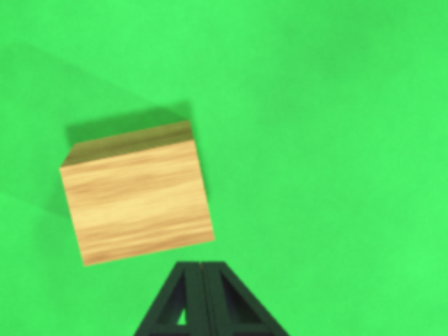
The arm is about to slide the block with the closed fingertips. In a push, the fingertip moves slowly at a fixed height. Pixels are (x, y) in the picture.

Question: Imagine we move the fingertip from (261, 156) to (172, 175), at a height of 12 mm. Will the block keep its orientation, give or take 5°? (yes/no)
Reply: yes

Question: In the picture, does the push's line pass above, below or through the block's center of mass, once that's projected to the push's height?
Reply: Through it

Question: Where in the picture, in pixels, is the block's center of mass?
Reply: (140, 188)

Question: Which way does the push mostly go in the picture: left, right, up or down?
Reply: left
